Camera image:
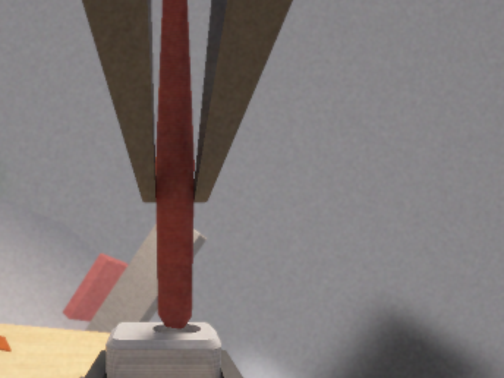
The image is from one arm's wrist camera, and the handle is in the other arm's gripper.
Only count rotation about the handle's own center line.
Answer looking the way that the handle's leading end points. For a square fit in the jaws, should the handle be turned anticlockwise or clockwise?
Anticlockwise
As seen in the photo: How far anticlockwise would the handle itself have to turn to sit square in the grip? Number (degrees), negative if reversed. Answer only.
+22.5
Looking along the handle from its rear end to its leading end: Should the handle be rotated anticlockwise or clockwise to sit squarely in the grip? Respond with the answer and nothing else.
Anticlockwise
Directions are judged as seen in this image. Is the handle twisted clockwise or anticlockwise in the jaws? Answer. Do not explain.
Clockwise
